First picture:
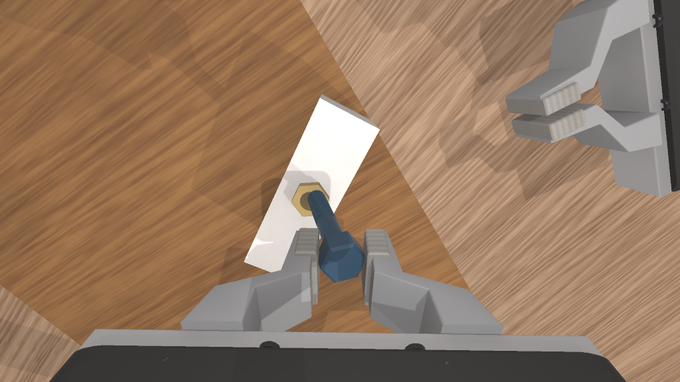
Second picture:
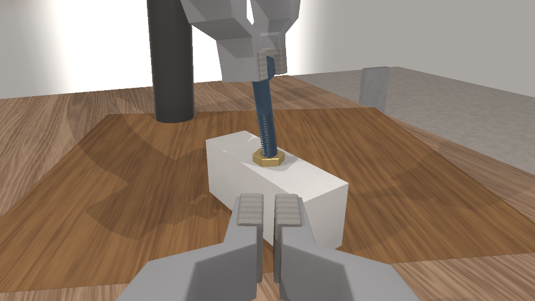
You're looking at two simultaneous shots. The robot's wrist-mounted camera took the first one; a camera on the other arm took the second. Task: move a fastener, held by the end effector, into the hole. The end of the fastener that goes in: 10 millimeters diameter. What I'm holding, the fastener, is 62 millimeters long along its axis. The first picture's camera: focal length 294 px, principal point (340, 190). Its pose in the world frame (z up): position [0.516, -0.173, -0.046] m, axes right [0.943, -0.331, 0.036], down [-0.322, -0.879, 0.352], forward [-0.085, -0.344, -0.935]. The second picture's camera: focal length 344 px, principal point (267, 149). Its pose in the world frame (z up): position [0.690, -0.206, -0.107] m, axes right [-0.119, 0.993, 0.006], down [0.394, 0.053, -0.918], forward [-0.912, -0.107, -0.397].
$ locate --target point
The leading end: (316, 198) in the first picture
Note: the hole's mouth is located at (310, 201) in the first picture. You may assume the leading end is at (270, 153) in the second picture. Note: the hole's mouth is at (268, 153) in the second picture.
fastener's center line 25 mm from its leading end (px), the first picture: (324, 218)
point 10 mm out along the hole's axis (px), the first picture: (309, 208)
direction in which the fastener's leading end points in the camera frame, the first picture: [-0.24, -0.37, 0.90]
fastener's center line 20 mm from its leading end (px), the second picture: (266, 126)
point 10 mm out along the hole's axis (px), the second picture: (268, 138)
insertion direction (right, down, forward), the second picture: [-0.01, 0.92, 0.40]
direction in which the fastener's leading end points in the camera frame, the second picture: [0.11, 0.83, 0.55]
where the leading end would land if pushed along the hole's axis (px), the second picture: (270, 155)
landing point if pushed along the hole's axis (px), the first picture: (316, 196)

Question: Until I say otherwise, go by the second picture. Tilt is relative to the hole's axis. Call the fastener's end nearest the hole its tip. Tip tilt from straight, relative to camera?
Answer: 10° away from the camera.

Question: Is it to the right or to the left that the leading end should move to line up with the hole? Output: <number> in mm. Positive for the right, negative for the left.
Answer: -0.9

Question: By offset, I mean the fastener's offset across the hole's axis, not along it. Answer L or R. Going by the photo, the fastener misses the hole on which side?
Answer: R

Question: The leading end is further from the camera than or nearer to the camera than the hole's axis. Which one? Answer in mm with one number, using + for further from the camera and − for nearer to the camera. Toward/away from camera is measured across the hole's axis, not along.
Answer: -4.2

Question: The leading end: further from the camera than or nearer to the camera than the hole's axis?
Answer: nearer

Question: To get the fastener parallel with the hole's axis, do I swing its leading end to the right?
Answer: no

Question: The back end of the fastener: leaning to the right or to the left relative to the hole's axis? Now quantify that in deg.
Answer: left, 7°

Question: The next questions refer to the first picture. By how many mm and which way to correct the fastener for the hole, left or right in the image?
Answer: 3.0 mm left

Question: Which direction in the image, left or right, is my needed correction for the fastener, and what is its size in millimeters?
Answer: Left, 3.0 mm
